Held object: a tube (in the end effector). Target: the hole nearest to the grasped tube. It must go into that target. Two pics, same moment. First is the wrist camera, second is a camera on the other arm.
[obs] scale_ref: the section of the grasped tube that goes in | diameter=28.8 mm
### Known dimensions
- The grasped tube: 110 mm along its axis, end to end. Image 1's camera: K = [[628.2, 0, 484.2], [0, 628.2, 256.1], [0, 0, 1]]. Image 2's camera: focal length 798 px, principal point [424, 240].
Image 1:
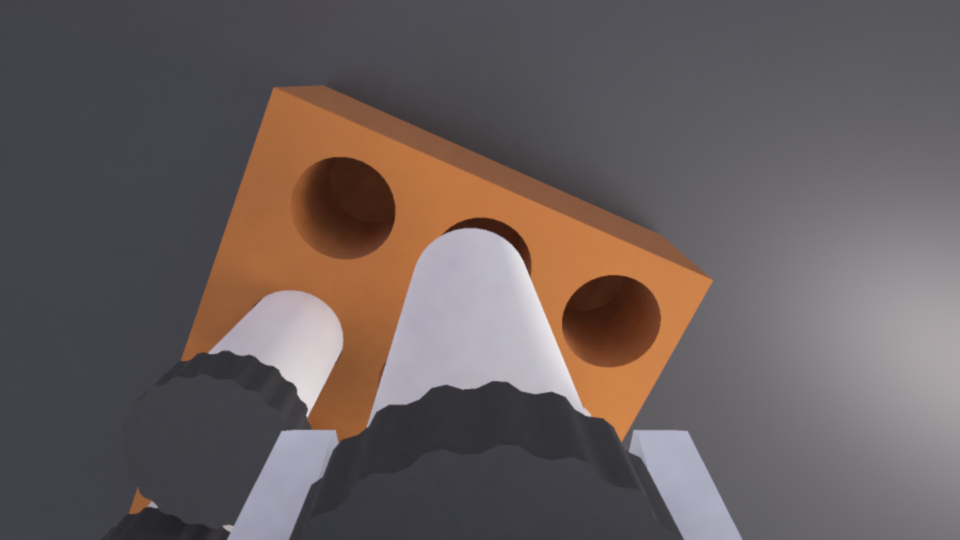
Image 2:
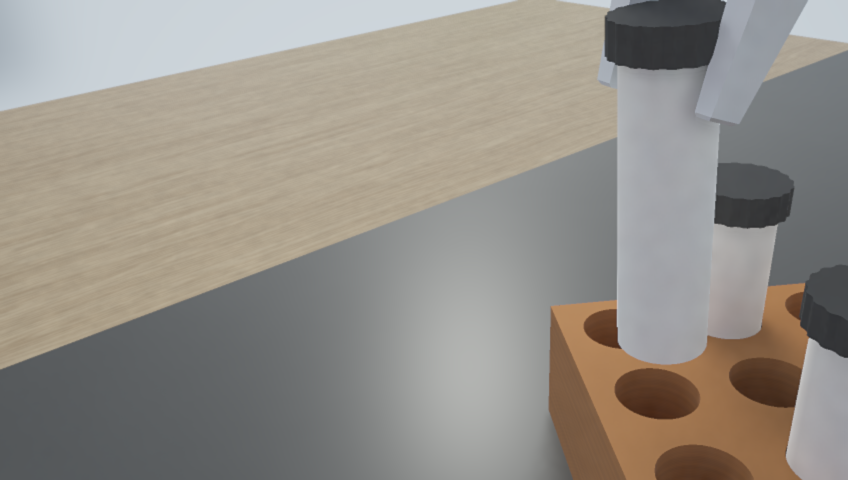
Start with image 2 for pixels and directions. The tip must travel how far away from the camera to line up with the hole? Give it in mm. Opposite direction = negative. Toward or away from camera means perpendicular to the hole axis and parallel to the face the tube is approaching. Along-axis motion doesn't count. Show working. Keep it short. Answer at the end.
Image 2: tip at [661, 341], hole at [656, 392]
Image 1: tip at [470, 284], hole at [480, 267]
Let g be the gap along the axis, d the offset away from image 2's camera, and s the offset to the right in image 2
s ≈ -0.1 mm
In image 2 it looks 17.1 mm out along the axis: 0.8 g + 0.6 d = 17.1
In image 1 it looks -2.7 mm across the axis (right is positive): 0.69 d - 0.73 s = -2.7
Solving: g = 24.4 mm, d = -4.0 mm
Answer: 4.0
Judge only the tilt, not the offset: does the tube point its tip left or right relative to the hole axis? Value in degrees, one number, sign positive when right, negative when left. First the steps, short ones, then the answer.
Tip at [661, 341]
50 mm back along its center line: [665, 207]
If it were straight, that would be at [674, 206]
The difference has a component of 9.1 px left
At about 3.37 px/mm, that's 9.1 / 3.37 = 2.7 mm
Its rear end leans asin(2.7 / 50) = 3° that way, so its tip points right
Answer: 3
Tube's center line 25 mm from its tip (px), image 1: [471, 315]
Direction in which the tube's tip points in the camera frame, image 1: [-0.04, -0.22, 0.97]
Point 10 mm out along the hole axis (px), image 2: [659, 369]
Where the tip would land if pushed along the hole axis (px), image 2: [655, 399]
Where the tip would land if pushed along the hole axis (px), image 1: [471, 257]
